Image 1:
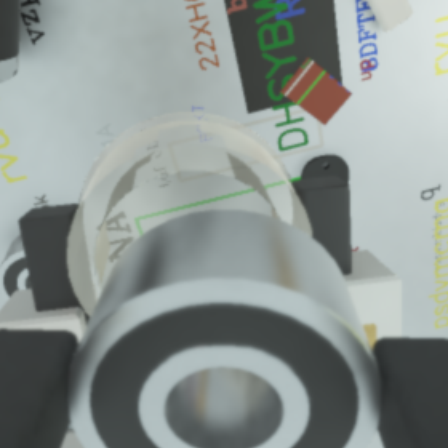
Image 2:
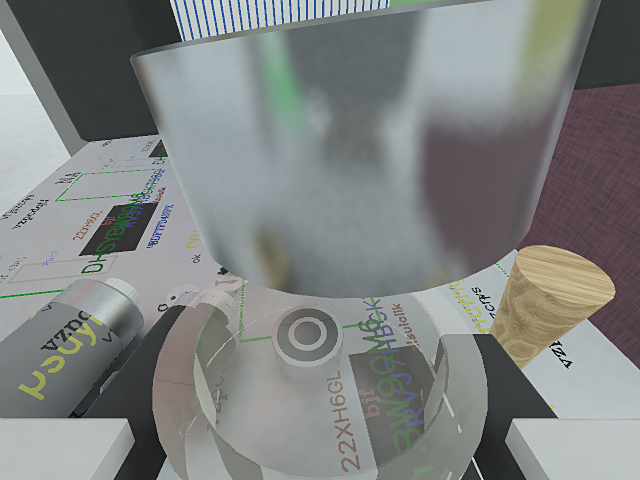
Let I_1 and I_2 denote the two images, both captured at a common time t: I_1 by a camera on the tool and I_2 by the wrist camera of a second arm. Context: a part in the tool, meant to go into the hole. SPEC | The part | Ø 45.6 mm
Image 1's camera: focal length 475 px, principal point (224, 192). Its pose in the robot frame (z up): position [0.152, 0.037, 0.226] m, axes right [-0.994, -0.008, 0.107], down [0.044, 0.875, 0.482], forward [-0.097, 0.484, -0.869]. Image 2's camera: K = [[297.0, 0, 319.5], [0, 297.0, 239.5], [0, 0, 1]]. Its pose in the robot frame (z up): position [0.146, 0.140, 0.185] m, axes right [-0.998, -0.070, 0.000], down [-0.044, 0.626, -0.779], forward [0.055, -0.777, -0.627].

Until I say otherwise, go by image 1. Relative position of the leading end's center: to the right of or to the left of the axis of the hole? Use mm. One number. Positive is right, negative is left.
5.2

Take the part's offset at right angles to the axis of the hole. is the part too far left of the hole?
no

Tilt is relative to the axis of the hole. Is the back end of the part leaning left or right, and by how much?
Left, 7°

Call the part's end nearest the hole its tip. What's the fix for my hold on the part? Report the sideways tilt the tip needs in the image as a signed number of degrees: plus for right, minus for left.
-7°

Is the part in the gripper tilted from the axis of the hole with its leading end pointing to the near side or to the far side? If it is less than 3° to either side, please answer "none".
none

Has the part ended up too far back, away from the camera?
No
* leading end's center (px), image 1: (225, 321)
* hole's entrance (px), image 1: (193, 262)
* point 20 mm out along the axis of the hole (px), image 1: (197, 313)
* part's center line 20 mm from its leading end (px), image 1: (223, 410)
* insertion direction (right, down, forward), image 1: [-0.10, -0.38, 0.92]
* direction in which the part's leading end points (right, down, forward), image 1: [0.02, -0.40, 0.92]
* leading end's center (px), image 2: (353, 191)
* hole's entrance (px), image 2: (320, 332)
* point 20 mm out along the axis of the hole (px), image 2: (320, 246)
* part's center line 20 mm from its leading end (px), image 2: (344, 33)
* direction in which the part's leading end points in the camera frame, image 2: [0.12, 0.83, 0.54]
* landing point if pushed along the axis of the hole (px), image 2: (345, 319)
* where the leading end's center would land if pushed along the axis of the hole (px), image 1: (213, 247)

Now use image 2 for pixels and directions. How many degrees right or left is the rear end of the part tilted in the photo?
7° left.

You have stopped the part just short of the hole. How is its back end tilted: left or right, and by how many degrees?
Left, 7°
